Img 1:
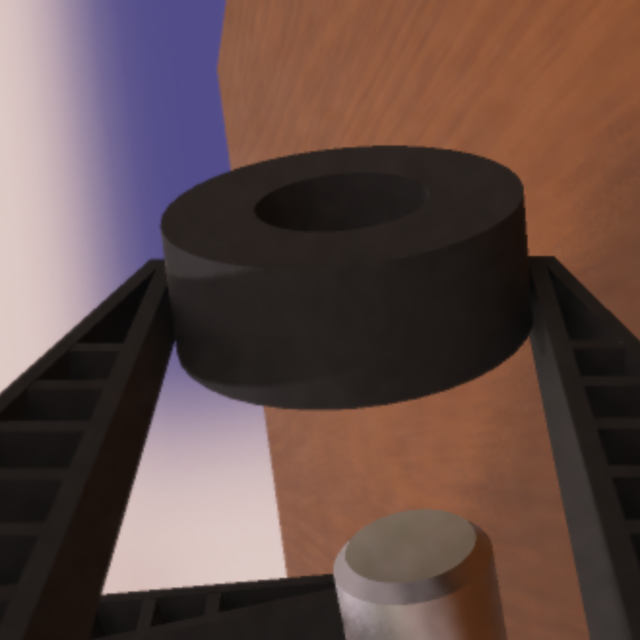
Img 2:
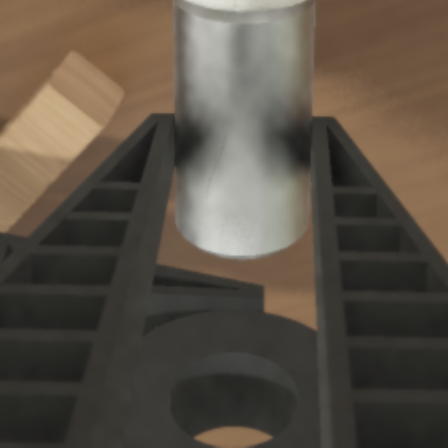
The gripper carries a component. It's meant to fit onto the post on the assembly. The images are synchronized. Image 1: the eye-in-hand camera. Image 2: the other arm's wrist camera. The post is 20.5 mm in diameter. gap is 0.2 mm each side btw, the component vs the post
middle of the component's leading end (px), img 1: (354, 329)
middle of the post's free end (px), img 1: (410, 544)
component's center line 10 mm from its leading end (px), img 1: (346, 252)
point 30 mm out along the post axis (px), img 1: (371, 327)
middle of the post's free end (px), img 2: (242, 228)
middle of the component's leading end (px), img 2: (233, 397)
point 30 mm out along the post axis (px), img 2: (240, 386)
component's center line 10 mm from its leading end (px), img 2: (233, 444)
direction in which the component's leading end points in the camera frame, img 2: [0.01, -0.90, -0.43]
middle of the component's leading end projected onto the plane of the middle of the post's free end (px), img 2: (234, 235)
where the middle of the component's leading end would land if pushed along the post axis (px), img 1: (394, 551)
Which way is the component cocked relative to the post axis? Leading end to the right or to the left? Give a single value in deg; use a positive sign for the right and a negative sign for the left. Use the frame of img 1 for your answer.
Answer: -4
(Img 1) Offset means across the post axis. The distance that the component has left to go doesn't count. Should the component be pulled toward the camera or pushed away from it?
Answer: pushed
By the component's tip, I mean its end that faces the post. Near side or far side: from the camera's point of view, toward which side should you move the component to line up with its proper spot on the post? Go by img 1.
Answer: Far side
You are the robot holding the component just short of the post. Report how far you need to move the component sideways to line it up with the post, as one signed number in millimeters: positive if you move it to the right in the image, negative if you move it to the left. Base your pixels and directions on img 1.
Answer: +2.1 mm
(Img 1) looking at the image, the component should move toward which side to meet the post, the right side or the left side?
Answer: the right side
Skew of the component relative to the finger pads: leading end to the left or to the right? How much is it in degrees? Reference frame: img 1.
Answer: 4° right
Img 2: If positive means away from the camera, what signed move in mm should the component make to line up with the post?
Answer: +2.0 mm
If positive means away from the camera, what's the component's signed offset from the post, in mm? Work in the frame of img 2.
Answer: -2.0 mm
